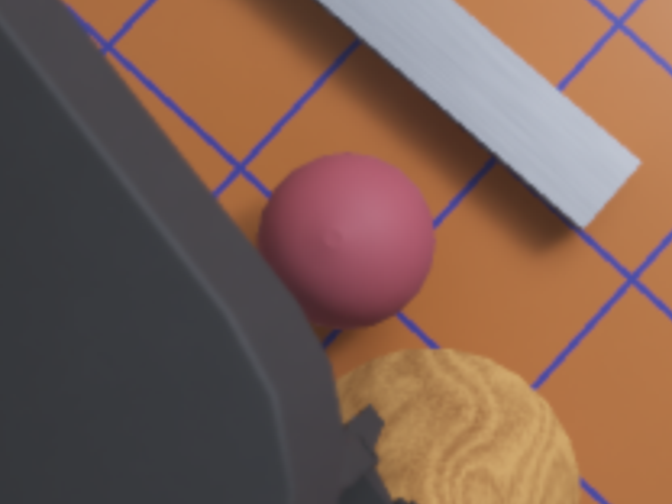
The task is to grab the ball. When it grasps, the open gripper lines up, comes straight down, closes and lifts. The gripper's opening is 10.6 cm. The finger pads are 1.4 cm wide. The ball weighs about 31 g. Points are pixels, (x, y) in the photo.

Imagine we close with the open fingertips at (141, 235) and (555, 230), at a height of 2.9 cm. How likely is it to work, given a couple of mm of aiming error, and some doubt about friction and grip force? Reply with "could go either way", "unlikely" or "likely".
could go either way
